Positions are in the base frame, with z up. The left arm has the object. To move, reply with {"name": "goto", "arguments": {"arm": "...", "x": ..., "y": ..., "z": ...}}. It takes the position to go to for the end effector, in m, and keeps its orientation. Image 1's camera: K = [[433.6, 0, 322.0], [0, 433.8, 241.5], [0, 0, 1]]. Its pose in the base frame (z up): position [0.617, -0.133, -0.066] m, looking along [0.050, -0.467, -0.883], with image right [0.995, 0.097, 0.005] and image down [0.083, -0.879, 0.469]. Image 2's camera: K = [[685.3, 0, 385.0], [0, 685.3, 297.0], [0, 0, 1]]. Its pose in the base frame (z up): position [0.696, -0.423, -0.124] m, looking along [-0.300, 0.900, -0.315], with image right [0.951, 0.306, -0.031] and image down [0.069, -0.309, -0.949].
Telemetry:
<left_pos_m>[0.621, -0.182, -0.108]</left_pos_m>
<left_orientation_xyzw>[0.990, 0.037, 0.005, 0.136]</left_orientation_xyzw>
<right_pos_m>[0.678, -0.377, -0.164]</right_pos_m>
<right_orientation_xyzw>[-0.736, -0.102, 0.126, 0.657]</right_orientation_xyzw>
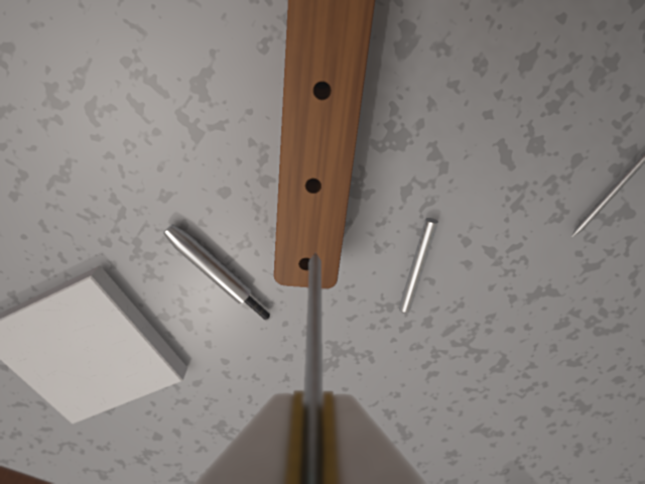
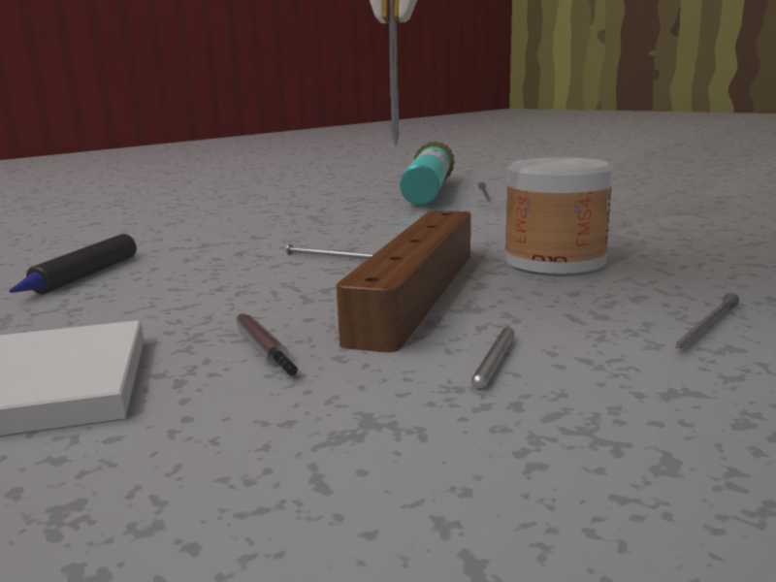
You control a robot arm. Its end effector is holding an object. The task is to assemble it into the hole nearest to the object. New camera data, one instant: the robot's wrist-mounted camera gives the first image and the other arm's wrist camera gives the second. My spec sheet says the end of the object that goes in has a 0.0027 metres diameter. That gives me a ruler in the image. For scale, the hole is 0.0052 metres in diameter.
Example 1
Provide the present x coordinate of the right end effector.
0.678
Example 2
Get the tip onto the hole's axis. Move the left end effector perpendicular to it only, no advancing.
{"name": "goto", "arguments": {"arm": "left", "x": 0.620, "y": -0.182, "z": -0.108}}
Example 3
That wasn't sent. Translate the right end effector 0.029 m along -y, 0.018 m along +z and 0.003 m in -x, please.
{"name": "goto", "arguments": {"arm": "right", "x": 0.675, "y": -0.406, "z": -0.146}}
